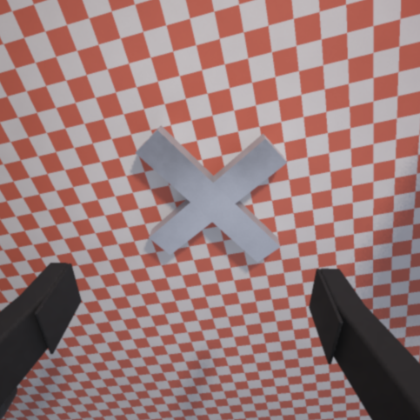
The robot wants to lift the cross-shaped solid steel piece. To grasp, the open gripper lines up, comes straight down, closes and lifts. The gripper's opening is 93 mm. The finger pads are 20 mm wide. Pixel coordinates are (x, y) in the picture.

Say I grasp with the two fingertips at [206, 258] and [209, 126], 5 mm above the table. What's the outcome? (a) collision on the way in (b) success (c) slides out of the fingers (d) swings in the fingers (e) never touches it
b
